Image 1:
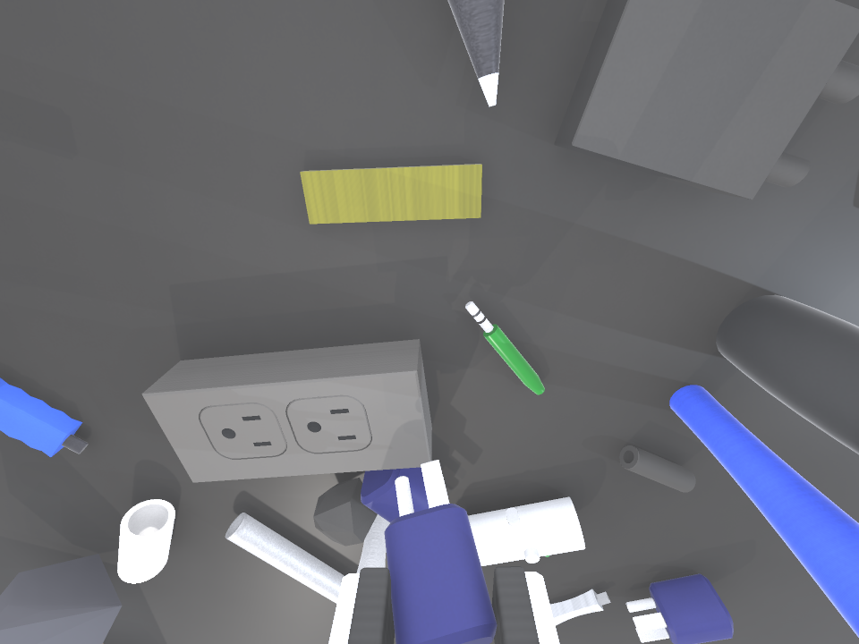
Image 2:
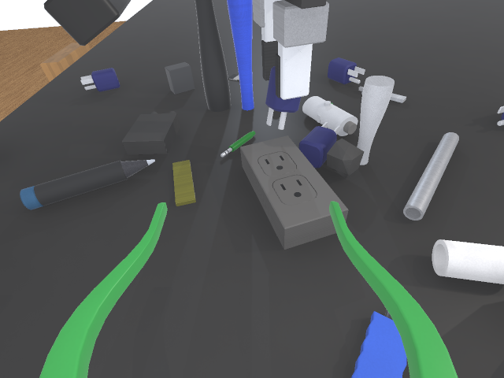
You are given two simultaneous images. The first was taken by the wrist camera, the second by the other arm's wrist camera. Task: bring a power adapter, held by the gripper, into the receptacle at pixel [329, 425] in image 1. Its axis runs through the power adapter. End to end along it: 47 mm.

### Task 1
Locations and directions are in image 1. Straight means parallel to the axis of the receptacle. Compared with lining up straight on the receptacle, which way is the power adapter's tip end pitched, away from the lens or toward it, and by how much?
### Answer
Toward the lens, 12°
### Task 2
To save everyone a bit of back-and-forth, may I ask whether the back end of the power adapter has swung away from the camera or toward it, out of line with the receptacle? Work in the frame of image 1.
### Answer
Away
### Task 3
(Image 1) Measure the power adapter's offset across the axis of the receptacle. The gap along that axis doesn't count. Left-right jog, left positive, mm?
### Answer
34.3 mm
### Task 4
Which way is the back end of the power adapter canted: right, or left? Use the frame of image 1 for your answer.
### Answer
It's canted right.
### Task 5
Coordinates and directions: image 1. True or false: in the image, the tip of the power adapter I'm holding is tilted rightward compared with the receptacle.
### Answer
False
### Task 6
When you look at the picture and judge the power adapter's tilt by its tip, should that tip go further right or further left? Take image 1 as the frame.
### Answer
The tip should go further right.
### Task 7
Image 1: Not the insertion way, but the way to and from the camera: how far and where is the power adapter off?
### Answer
2.7 mm too far from the camera
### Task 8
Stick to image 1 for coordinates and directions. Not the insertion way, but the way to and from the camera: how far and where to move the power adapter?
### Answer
2.7 mm closer to the camera
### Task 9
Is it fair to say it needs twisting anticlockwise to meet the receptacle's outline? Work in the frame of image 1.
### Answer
No
